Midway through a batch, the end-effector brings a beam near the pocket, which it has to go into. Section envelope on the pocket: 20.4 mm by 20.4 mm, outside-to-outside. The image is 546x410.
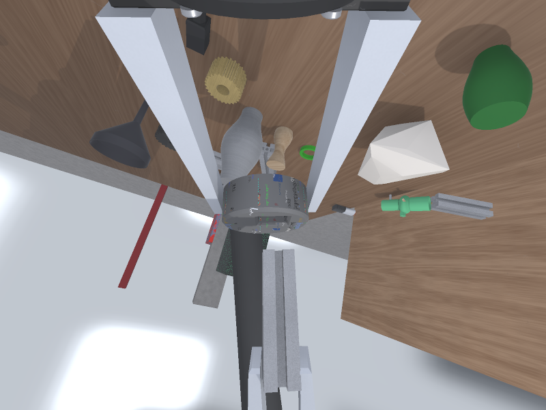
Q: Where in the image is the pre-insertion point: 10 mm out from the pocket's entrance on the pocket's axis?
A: [273, 235]
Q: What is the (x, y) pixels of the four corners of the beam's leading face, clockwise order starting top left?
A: [262, 249], [294, 249], [289, 253], [262, 253]
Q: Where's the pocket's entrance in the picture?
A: [272, 221]
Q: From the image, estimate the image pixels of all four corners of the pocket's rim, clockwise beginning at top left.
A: [257, 217], [288, 216], [285, 224], [258, 225]
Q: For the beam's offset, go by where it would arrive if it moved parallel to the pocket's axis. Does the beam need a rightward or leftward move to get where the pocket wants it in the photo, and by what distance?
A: Leftward, 3 mm
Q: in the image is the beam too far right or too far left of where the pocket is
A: too far right
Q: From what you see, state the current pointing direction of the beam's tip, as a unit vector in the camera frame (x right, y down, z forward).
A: [-0.02, -0.94, 0.33]
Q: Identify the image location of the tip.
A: [277, 251]
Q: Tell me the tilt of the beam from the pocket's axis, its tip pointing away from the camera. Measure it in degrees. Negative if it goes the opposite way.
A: -1
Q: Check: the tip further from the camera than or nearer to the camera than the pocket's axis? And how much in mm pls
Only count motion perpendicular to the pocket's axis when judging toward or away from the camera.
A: Can't tell exactly from this view: probably between 8 mm nearer and 3 mm further. I'd look again from closer, or from another side.
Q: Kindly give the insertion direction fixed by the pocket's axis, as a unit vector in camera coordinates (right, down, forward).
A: [-0.03, -0.94, 0.34]
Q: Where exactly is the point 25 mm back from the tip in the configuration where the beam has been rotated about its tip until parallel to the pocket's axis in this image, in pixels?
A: [278, 291]
